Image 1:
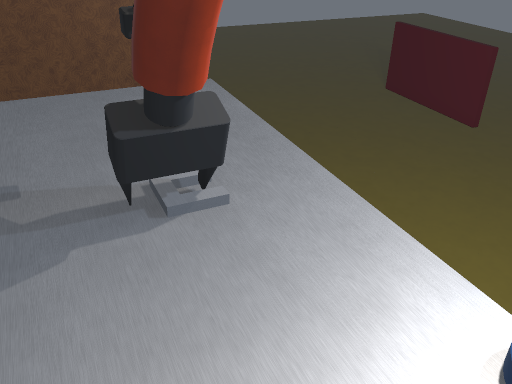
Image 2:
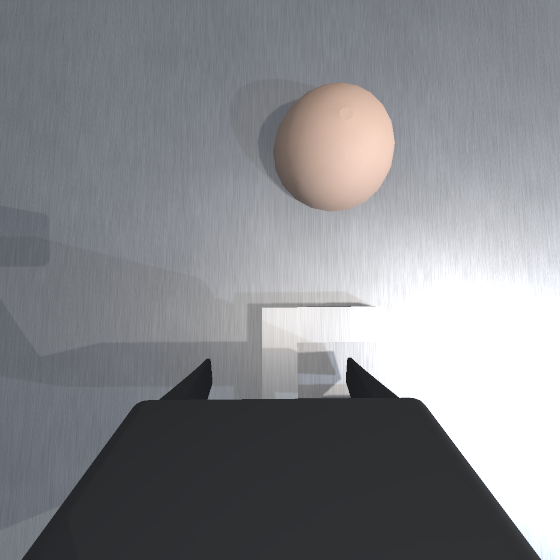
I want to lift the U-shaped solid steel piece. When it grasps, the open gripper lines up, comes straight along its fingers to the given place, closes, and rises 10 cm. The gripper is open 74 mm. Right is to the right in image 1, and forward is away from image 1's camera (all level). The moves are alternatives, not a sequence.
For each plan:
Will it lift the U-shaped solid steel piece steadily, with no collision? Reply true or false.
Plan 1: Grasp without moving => true
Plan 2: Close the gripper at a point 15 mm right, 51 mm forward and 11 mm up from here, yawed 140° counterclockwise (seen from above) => false
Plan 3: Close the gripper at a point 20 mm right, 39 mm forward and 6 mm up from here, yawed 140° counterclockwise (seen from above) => false
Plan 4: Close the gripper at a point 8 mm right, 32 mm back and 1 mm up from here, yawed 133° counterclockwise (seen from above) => false
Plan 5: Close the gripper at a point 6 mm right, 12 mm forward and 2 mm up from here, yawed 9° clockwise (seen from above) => true
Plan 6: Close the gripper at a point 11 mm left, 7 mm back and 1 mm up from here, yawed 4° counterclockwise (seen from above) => true
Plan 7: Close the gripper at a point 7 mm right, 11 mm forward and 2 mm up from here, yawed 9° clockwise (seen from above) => true
